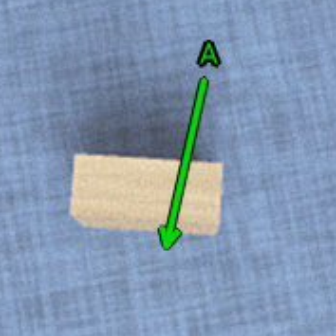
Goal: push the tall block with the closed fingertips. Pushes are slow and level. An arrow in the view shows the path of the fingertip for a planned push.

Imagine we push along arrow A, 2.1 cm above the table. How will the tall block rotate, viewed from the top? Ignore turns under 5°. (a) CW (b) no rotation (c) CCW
a
